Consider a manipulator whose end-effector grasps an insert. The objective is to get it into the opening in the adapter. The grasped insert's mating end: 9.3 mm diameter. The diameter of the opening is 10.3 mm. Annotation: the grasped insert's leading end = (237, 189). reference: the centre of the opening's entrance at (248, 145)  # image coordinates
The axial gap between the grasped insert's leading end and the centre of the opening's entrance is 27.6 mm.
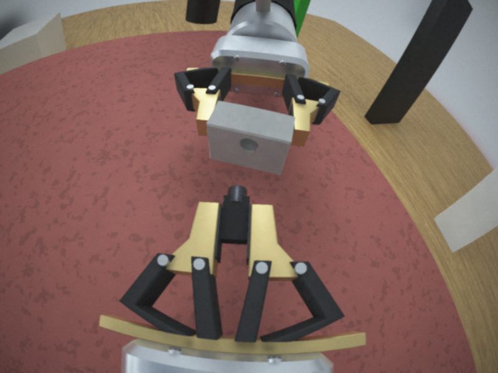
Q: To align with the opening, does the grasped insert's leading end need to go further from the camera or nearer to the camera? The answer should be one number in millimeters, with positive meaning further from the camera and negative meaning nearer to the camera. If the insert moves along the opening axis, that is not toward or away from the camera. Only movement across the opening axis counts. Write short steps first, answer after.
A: Leading end at (237, 189), opening at (248, 145)
Gap along the axis ≈ 27.6 mm
Pushed straight in, it lands at (250, 147)
Its miss has a component of 1.5 px further from the camera
Scale that way ≈ 1.16 px/mm
Offset = 1.5 / 1.16 = 1.3 mm
=> -1.3
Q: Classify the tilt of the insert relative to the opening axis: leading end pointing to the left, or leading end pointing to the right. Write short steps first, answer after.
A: Leading end at (237, 189)
20 mm back along its center line: (234, 228)
If it were straight, that would be at (226, 227)
The difference has a component of 8.7 px to the right
At about 2.24 px/mm, that's 8.7 / 2.24 = 3.9 mm
Its rear end leans asin(3.9 / 20) = 11° that way, so its leading end points to the left
=> left
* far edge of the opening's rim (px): (246, 150)
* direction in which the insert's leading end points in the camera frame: [0.04, -0.87, 0.49]
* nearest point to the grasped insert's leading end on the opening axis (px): (235, 187)
